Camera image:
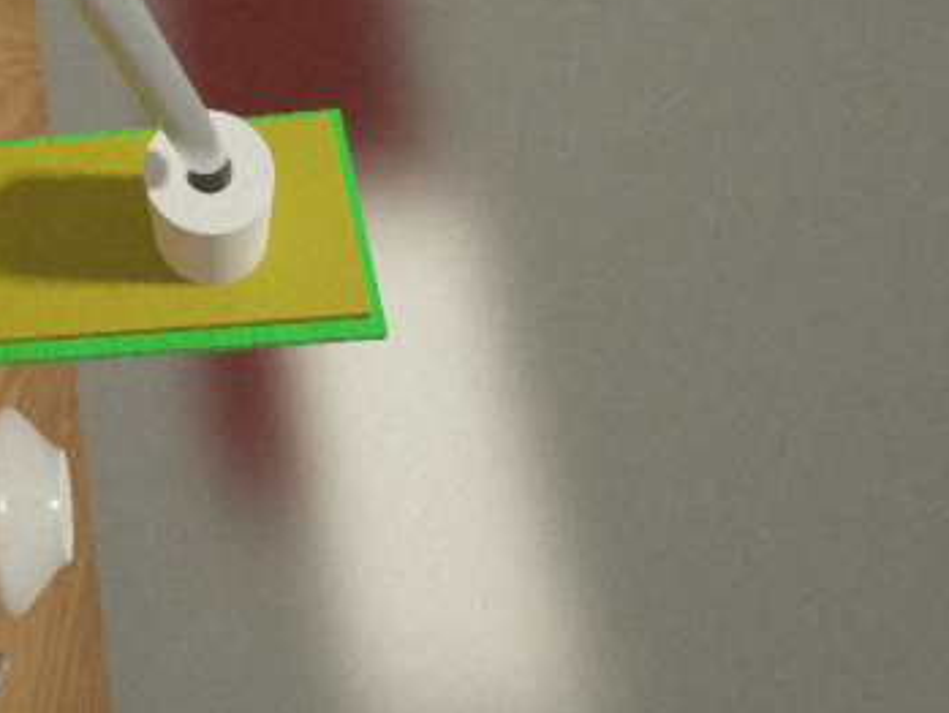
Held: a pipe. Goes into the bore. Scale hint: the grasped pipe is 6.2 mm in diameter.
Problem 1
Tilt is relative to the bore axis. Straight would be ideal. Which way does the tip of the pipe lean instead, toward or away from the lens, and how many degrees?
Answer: Away from the lens, 2°
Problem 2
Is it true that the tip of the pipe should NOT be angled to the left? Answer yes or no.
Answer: no
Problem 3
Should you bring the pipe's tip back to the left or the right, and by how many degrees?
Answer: The left, 11°
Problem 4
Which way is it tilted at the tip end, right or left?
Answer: right
